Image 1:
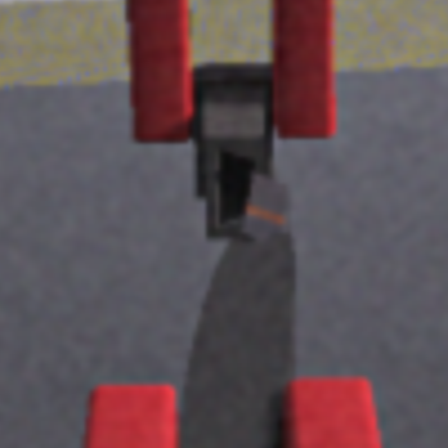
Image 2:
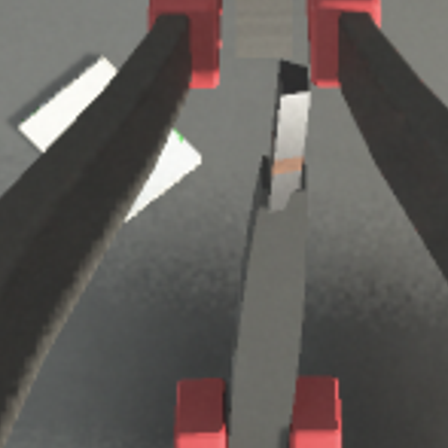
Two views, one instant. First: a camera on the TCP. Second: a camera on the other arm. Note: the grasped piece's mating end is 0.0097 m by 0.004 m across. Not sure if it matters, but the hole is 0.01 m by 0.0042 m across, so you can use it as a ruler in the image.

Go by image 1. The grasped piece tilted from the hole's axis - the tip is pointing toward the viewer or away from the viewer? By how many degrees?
1° away
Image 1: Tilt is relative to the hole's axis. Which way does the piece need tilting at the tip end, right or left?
Left
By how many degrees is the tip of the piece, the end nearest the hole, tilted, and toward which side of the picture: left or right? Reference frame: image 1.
5° to the right
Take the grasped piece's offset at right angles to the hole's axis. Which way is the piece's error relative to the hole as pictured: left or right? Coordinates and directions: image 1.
Right
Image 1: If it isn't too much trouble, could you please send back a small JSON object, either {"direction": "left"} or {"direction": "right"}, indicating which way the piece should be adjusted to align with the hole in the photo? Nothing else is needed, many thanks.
{"direction": "left"}
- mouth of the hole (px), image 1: [236, 187]
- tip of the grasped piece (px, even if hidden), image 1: [272, 210]
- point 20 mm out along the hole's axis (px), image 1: [239, 255]
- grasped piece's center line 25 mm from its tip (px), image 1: [258, 300]
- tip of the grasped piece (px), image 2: [294, 78]
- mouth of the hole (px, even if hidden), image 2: [264, 31]
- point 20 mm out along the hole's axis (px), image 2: [265, 155]
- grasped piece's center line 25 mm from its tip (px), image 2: [278, 229]
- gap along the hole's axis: 0.7 cm
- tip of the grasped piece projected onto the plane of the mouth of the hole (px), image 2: [294, 30]
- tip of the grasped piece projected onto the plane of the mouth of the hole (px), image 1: [270, 186]
